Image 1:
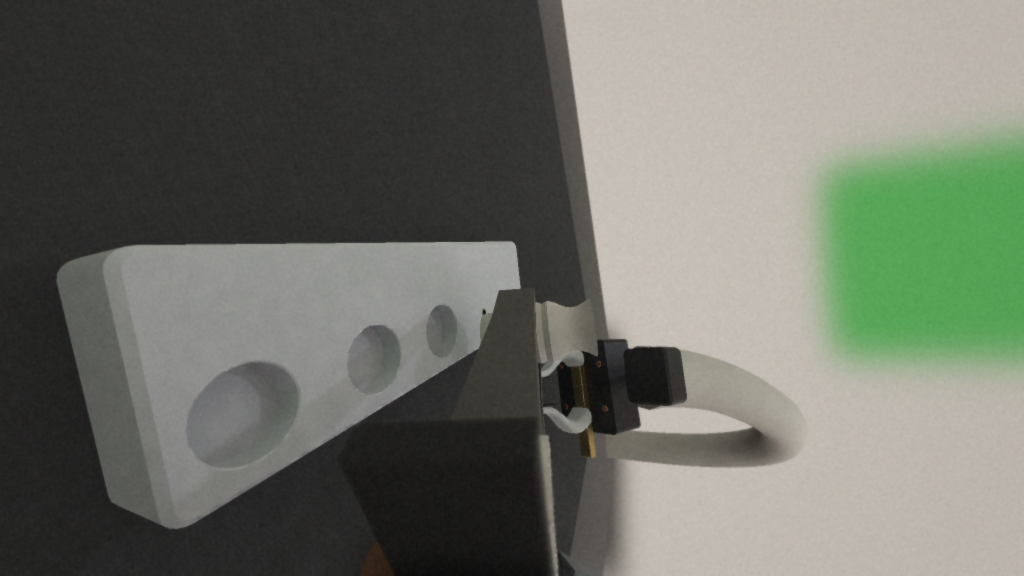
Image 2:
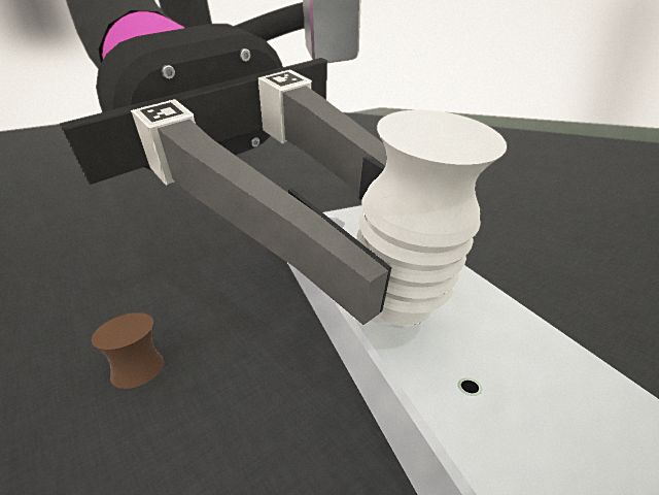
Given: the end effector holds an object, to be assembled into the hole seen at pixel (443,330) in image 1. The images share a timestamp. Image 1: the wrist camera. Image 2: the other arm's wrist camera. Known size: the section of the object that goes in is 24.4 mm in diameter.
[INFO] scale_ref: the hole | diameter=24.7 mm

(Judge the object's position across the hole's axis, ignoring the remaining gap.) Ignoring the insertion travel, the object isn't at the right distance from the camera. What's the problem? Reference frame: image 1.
It's too far from the camera.
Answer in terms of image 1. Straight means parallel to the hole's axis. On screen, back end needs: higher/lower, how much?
Lower, 5°
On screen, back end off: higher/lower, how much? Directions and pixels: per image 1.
Higher, 5°
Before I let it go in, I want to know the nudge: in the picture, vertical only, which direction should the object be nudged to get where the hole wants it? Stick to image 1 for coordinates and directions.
Up
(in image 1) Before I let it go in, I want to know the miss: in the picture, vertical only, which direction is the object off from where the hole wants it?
Down
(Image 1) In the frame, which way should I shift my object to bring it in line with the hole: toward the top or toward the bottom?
top
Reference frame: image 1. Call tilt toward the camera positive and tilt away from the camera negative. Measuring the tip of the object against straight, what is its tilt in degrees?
+14°
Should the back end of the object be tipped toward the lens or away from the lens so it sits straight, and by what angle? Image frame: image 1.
Toward the lens, 14°
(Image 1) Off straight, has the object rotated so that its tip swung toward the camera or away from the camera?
Toward the camera
